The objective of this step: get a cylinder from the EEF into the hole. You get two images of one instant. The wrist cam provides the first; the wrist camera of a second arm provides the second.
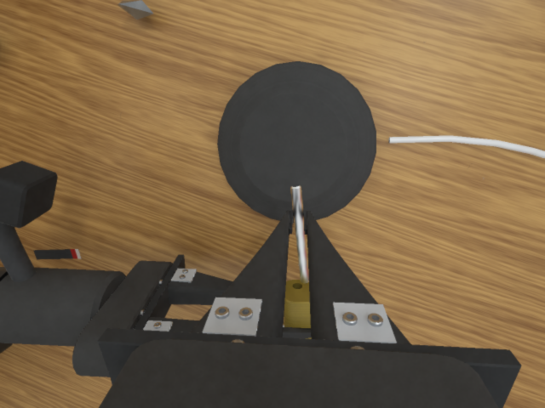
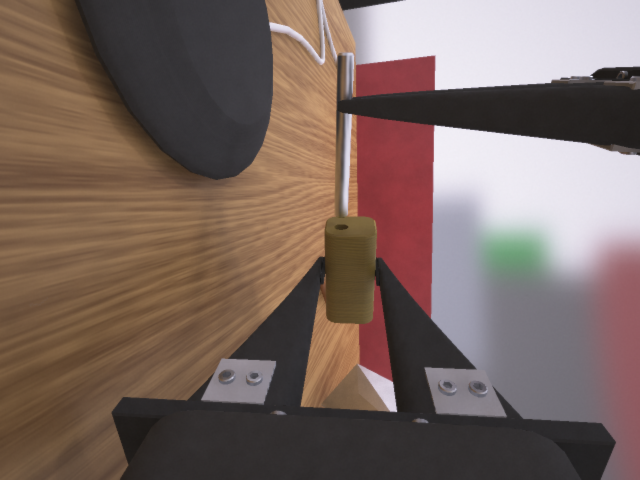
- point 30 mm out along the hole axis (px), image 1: [298, 250]
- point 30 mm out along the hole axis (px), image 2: [341, 168]
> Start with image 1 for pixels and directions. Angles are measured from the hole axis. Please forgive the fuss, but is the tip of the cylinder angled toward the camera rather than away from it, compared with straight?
No
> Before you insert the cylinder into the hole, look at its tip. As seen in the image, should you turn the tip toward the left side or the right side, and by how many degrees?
The left side, 6 degrees
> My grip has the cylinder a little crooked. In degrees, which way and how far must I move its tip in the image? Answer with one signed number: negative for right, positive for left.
6°
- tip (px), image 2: [340, 215]
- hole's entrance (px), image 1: [297, 286]
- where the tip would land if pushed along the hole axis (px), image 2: [340, 222]
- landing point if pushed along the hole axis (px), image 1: [305, 285]
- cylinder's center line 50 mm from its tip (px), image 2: [343, 115]
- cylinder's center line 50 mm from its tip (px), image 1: [299, 220]
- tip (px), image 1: [305, 281]
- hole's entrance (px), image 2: [341, 227]
